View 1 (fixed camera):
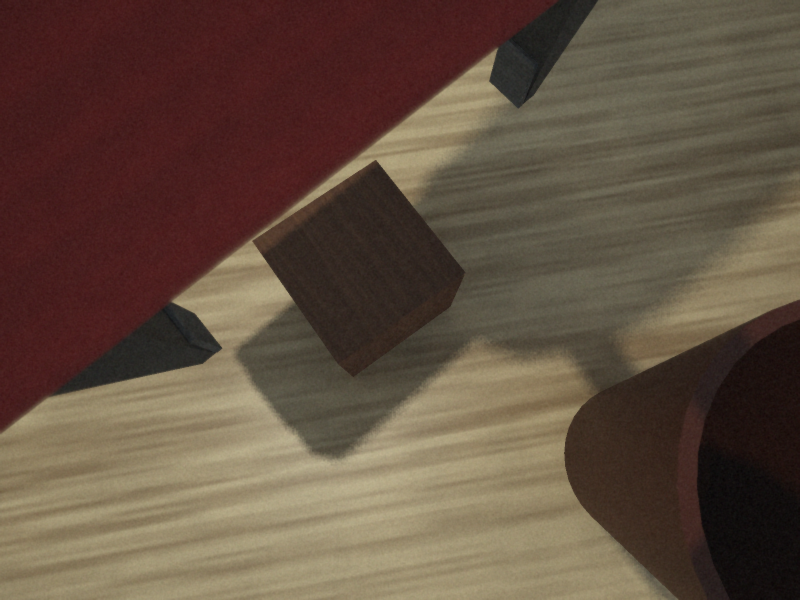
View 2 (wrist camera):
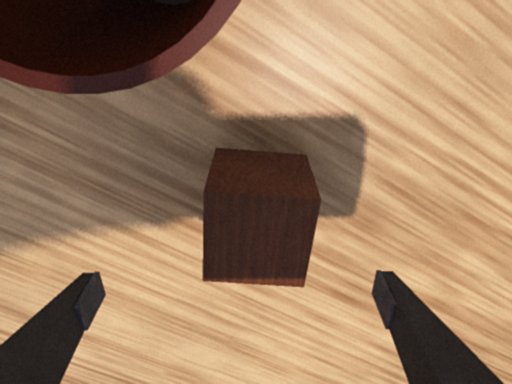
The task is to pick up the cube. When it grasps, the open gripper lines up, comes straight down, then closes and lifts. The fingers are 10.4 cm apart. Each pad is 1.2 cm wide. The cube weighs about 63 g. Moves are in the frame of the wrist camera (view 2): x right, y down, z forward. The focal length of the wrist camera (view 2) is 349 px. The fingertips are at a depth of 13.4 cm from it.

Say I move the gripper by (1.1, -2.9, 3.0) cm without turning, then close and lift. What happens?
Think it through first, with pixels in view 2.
Open fingertips: (155, 203) and (376, 202)
Their height above the table: 2.6 cm
Way in: clear.
The fingers overlap it by 2.1 cm from their tips.
Width at the pads: 4.8 cm
Once gripped, the pads press on it about 5° from head-on.
Weight: about 63 g
Center of mass: (257, 214), 0.8 cm horizontally from the middle of where it's gripped
The pads can hold that.
Answer: It's held firmly, and lifts cleanly.

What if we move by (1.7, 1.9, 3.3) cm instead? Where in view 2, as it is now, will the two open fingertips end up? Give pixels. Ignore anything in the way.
(168, 303) and (385, 302)

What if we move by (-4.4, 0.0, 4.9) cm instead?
(60, 258) and (257, 257)

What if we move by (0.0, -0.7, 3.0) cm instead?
(130, 252) and (352, 251)

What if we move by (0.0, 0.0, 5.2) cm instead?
(145, 257) and (340, 256)
